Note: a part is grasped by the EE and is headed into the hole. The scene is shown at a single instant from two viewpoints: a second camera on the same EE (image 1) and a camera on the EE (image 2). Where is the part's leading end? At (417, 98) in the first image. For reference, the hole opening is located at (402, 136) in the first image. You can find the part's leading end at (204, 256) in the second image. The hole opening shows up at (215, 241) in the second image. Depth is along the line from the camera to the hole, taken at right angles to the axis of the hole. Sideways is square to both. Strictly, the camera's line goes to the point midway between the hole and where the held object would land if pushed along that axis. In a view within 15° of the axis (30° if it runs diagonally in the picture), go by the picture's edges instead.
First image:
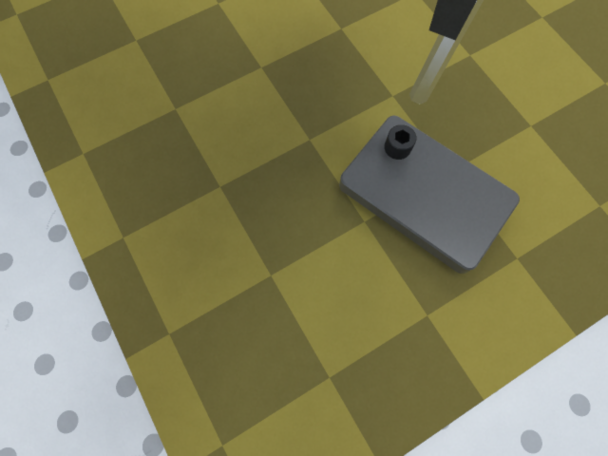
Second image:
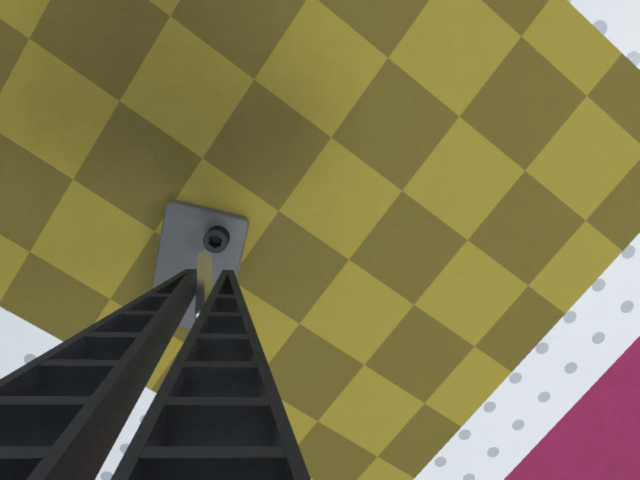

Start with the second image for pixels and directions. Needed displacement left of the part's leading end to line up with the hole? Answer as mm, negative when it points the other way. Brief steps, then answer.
Leading end at (204, 256), hole at (215, 241)
Gap along the axis ≈ 29.0 mm
Pushed straight in, it lands at (215, 240)
Its miss has a component of 0.5 px right
Scale that way ≈ 1.86 px/mm
Offset = 0.5 / 1.86 = 0.3 mm
Answer: 0.3

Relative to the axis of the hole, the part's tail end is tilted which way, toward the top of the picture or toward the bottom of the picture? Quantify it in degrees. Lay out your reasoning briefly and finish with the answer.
Leading end at (204, 256)
30 mm back along its center line: (204, 282)
If it were straight, that would be at (189, 278)
The difference has a component of 4.6 px toward the bottom of the picture
At about 2.28 px/mm, that's 4.6 / 2.28 = 2.0 mm
Its tail end leans asin(2.0 / 30) = 4° that way, so its leading end points toward the top of the picture
Answer: down, 4 degrees

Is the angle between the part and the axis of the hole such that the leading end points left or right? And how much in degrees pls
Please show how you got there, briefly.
Leading end at (204, 256)
30 mm back along its center line: (204, 282)
If it were straight, that would be at (189, 278)
The difference has a component of 14.1 px right
At about 2.45 px/mm, that's 14.1 / 2.45 = 5.8 mm
Its tail end leans asin(5.8 / 30) = 11° that way, so its leading end points left
Answer: left, 11 degrees

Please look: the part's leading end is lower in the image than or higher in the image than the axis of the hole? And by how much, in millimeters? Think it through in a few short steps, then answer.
Leading end at (204, 256), hole at (215, 241)
Gap along the axis ≈ 29.0 mm
Pushed straight in, it lands at (215, 240)
Its miss has a component of 1.2 px toward the top of the picture
Scale that way ≈ 1.78 px/mm
Offset = 1.2 / 1.78 = 0.7 mm
Answer: higher, 0.7 mm

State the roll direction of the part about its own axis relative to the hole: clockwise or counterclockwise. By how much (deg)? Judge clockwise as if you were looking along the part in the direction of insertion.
counterclockwise, 12 degrees

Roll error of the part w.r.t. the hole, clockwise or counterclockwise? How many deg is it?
counterclockwise, 12 degrees

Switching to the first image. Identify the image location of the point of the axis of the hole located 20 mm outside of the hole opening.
(413, 112)

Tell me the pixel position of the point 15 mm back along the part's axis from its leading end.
(433, 68)

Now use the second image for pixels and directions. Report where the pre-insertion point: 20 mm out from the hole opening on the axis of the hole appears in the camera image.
(207, 252)

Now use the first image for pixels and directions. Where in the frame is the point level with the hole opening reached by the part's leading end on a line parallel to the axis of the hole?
(401, 135)
